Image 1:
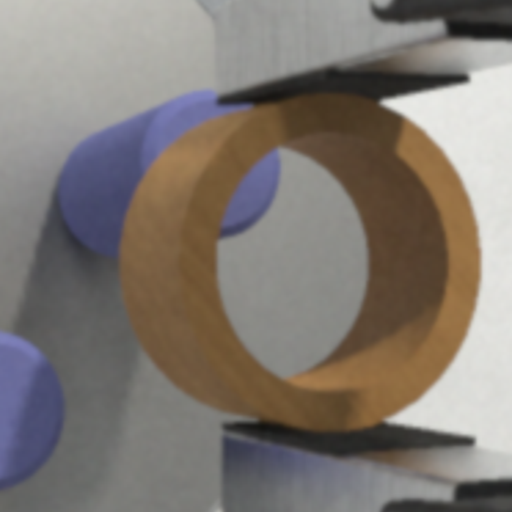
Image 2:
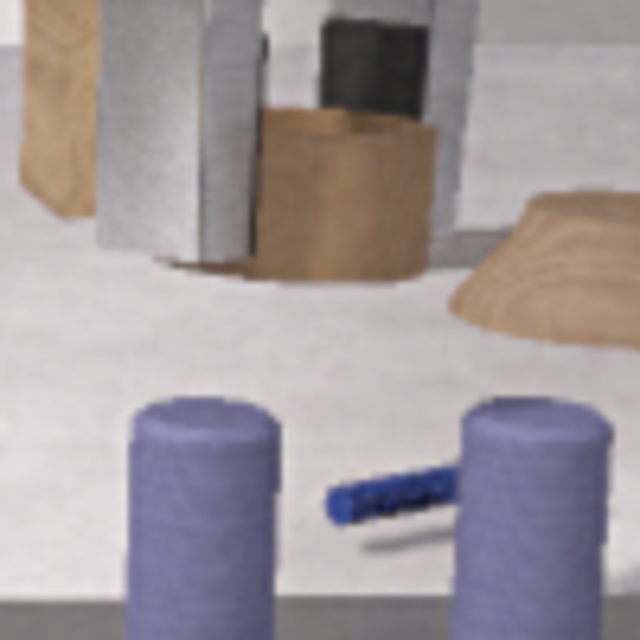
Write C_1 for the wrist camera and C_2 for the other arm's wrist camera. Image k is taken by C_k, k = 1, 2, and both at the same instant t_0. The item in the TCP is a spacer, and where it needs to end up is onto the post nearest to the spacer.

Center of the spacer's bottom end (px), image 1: [263, 263]
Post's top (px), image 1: [216, 163]
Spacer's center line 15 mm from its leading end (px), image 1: [329, 262]
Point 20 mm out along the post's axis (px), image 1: [292, 139]
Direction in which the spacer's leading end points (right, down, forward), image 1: [-0.36, 0.01, 0.93]
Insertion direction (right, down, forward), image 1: [-0.36, 0.07, 0.93]
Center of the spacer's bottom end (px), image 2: [288, 262]
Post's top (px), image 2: [206, 412]
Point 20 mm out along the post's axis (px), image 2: [212, 238]
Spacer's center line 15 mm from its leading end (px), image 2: [296, 132]
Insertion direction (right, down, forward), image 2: [-0.02, 0.98, 0.22]
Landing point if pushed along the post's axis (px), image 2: [282, 396]
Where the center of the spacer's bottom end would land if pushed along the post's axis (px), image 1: [205, 272]
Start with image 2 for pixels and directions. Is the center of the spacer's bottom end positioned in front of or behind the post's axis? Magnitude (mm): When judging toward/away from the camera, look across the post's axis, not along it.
Behind, 9.0 mm
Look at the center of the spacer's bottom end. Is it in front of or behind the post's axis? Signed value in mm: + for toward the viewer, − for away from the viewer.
-9.0
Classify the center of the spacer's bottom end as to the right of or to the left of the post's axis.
Right
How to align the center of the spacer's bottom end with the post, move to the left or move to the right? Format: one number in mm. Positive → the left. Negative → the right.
8.6
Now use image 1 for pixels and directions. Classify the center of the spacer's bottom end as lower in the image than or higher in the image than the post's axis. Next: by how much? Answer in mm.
Lower, 11.7 mm
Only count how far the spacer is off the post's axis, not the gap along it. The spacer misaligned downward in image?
Yes
